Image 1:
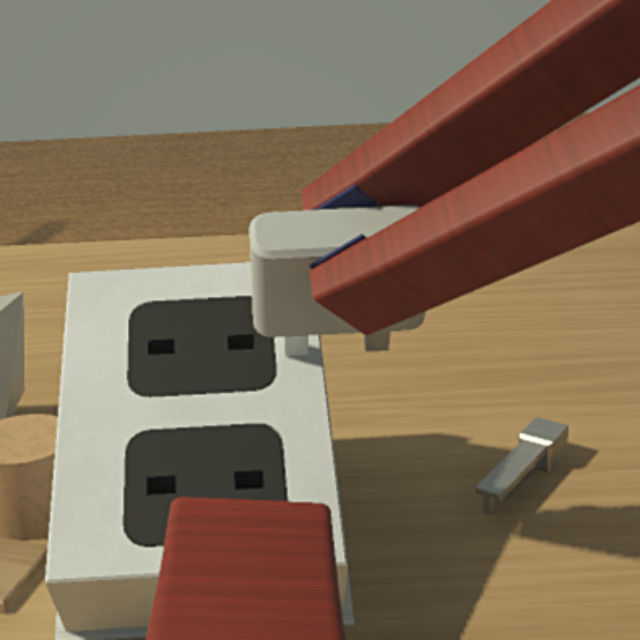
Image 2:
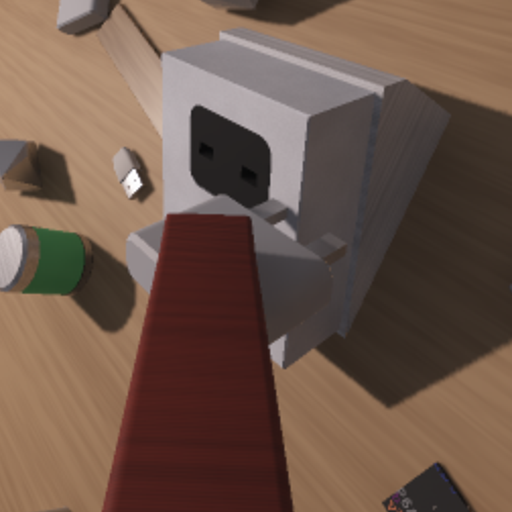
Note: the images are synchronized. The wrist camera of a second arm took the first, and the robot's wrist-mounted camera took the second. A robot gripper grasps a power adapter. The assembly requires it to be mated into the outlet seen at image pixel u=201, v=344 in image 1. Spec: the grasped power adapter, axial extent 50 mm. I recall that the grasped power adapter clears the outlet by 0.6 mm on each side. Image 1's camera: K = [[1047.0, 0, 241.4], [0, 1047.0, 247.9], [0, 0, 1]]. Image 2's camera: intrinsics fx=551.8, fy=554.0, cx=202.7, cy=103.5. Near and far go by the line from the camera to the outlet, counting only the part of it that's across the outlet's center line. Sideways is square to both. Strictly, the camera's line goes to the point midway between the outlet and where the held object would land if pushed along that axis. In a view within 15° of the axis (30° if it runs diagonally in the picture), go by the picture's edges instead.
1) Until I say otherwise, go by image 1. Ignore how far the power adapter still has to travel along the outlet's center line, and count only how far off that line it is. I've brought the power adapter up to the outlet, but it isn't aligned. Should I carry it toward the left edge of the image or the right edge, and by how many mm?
The left edge, 37 mm
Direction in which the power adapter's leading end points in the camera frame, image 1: [0.03, 0.65, 0.76]
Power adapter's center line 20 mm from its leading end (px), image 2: (259, 250)
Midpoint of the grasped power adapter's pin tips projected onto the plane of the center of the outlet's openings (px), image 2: (308, 224)
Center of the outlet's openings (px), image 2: (226, 163)
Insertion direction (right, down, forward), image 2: [0.78, -0.23, 0.59]
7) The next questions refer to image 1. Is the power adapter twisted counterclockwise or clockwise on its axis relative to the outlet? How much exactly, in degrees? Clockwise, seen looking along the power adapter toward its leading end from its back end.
0 degrees
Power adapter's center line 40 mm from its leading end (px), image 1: (341, 253)
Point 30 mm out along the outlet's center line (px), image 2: (153, 191)
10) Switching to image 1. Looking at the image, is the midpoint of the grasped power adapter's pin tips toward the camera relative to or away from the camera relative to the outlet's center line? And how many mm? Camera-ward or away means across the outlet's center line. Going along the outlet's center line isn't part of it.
Toward, 2 mm
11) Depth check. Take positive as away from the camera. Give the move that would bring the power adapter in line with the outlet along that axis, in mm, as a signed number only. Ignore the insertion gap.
+2
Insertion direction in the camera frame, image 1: [0.03, 0.65, 0.76]
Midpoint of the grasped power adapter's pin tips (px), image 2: (308, 224)
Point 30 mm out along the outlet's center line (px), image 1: (193, 275)
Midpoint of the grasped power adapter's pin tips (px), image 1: (335, 348)
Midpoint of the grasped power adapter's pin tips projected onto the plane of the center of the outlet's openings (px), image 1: (335, 348)
